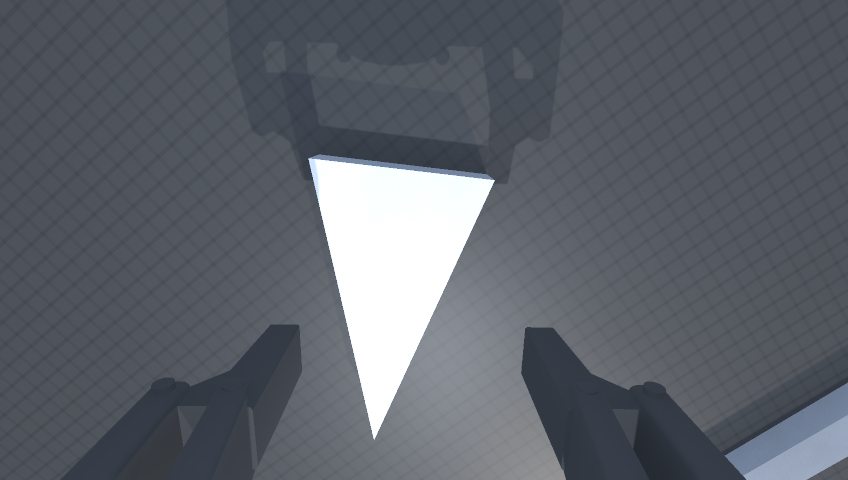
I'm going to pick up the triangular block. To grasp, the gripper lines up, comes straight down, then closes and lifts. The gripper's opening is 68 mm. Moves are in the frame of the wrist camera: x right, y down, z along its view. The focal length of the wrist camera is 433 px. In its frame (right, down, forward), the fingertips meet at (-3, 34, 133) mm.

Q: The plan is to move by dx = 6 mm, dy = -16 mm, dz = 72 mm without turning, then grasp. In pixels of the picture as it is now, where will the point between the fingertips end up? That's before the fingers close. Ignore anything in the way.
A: (429, 277)

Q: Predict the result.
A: A finger hits the triangular block on the way in.

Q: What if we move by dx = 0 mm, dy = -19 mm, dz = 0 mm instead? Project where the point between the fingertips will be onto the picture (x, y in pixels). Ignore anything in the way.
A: (412, 288)

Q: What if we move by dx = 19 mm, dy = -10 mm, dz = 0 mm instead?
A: (473, 318)

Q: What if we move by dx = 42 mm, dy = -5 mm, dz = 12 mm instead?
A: (538, 327)

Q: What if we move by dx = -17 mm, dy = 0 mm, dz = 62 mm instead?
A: (379, 315)
